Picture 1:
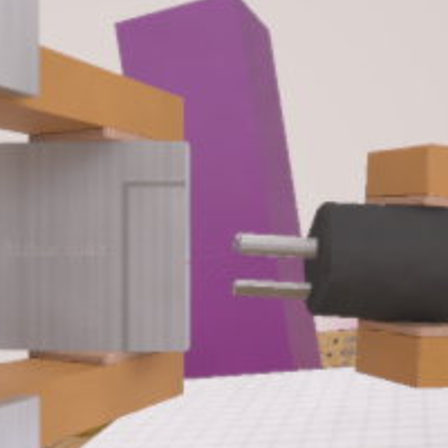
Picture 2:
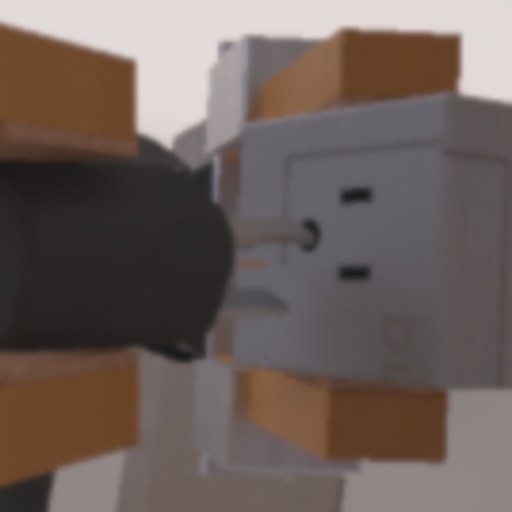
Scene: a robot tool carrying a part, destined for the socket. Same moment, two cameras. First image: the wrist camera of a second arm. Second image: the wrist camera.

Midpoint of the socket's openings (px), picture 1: [189, 241]
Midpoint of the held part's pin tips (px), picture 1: [236, 255]
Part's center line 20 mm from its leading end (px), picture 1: [319, 259]
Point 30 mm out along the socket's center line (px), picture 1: [311, 241]
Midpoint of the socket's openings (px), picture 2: [332, 234]
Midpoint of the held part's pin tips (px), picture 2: [272, 252]
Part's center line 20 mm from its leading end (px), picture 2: [172, 252]
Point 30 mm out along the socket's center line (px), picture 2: [188, 223]
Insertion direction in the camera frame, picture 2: [0.86, 0.04, 0.51]
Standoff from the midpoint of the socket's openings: 11.5 mm
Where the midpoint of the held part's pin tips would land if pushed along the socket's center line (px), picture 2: [324, 255]
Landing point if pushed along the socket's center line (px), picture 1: [189, 255]
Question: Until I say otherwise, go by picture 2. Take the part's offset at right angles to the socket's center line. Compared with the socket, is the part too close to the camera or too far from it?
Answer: Too far
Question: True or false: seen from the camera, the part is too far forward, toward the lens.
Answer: False
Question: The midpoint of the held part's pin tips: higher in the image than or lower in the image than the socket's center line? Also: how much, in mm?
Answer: 3.6 mm lower
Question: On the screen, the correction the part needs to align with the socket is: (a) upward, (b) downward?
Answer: (a) upward
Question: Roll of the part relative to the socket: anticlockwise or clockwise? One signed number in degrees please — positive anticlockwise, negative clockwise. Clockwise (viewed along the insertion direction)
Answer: -27
